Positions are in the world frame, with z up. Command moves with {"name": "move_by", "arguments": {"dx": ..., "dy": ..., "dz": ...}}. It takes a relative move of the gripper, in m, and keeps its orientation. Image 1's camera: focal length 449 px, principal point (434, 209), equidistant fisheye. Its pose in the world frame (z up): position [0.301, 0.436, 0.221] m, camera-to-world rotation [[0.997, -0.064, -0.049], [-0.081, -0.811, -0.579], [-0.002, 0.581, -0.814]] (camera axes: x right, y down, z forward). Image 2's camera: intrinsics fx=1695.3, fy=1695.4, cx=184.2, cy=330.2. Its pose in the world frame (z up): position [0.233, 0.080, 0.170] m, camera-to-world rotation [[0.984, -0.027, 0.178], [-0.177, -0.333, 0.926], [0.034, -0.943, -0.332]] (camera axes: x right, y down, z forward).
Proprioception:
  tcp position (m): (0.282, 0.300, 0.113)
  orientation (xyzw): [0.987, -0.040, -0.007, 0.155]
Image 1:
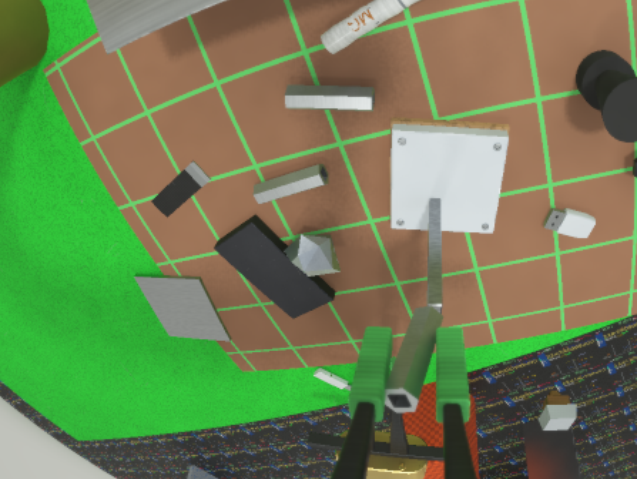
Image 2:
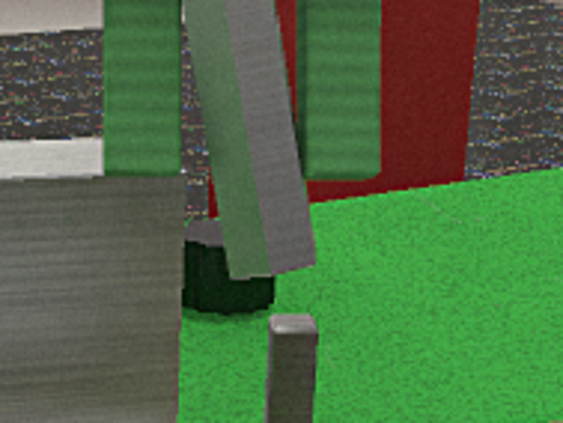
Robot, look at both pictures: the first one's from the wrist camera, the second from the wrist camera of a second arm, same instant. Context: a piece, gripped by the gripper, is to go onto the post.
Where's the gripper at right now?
(0.282, 0.300, 0.113)

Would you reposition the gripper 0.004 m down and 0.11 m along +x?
{"name": "move_by", "arguments": {"dx": 0.110, "dy": 0.000, "dz": -0.004}}
